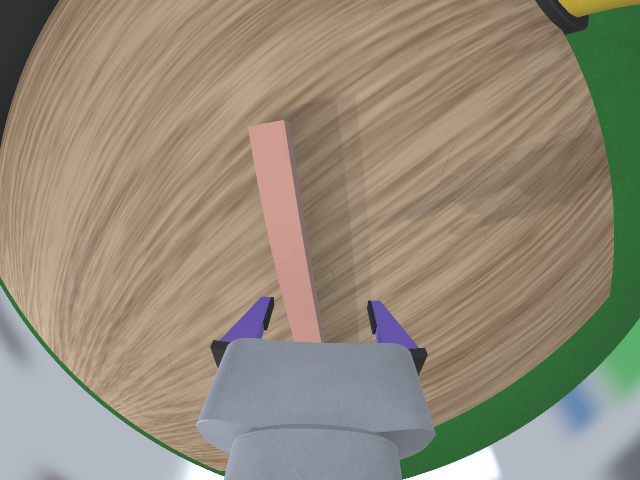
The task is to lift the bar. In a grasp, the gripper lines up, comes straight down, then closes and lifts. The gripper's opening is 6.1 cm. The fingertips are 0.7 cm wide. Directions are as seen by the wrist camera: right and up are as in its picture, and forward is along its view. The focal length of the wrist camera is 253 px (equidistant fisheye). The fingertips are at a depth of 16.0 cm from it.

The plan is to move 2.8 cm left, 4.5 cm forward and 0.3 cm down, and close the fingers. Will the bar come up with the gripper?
Yes.

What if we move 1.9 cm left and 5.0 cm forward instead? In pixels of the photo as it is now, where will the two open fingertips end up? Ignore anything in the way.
(262, 286) and (333, 289)

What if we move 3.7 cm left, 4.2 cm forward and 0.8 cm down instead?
(240, 296) and (312, 301)

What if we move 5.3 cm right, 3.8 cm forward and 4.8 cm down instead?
(346, 345) and (415, 343)

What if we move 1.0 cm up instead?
(273, 285) and (367, 289)

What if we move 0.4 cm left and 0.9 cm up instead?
(267, 286) and (361, 290)

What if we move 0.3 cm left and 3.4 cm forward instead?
(277, 290) and (355, 293)

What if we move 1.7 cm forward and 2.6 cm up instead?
(277, 259) and (363, 262)

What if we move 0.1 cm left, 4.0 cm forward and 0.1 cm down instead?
(281, 290) and (357, 293)
